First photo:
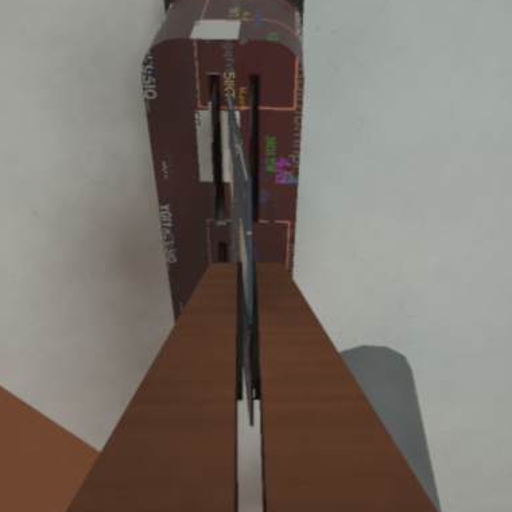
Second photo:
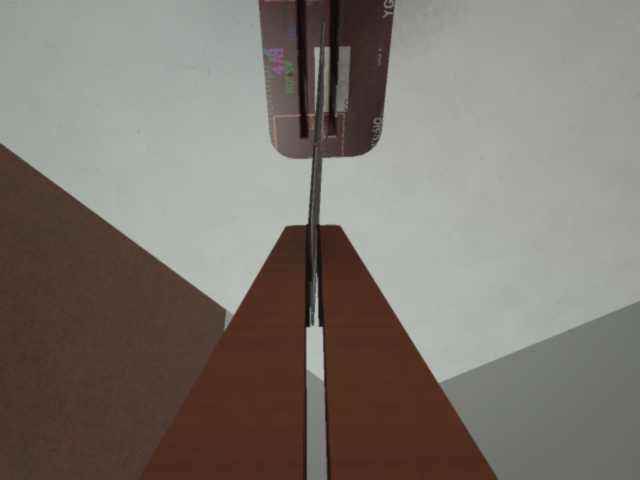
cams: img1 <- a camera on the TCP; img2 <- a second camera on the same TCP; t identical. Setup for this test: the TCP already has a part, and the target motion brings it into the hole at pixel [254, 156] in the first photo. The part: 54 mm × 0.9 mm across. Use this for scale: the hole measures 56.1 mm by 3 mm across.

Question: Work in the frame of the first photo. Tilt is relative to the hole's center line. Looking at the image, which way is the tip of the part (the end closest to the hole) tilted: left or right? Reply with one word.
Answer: left

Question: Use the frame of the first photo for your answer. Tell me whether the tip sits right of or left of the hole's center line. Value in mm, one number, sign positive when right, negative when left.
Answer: -6.9

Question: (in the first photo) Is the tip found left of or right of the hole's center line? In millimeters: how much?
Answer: left, 6.9 mm

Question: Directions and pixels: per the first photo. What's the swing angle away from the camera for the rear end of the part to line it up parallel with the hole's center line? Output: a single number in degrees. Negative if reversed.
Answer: 15.0

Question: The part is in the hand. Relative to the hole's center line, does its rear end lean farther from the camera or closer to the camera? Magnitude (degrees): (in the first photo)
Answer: closer, 15.0 degrees
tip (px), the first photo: (230, 178)
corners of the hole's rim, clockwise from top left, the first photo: (249, 75), (259, 75), (258, 223), (250, 223)
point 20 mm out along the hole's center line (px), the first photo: (251, 189)
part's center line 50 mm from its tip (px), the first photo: (239, 241)
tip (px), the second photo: (322, 87)
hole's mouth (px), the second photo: (302, 74)
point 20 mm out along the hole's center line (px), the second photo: (305, 93)
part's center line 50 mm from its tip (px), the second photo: (317, 183)
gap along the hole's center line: 14.4 mm
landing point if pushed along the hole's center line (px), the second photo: (319, 74)
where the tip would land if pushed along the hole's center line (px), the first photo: (234, 155)

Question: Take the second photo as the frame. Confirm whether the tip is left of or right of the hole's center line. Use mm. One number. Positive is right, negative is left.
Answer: 6.7
